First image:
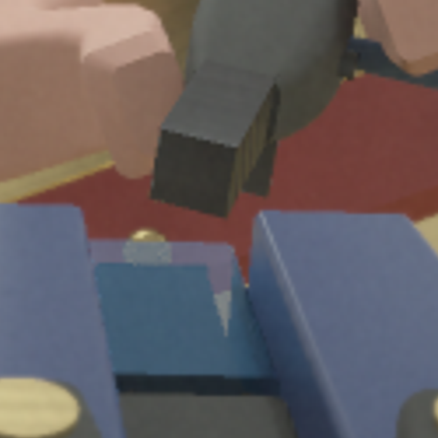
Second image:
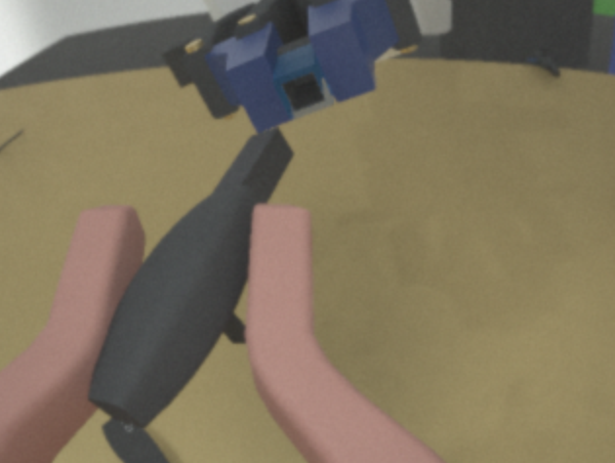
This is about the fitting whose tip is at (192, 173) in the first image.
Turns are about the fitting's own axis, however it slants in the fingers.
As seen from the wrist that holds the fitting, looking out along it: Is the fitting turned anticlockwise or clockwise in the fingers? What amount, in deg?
Anticlockwise, 30 degrees

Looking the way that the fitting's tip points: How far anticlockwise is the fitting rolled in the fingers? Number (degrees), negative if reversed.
30

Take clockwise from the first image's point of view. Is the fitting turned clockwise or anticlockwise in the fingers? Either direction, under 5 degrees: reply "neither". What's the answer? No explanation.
Clockwise
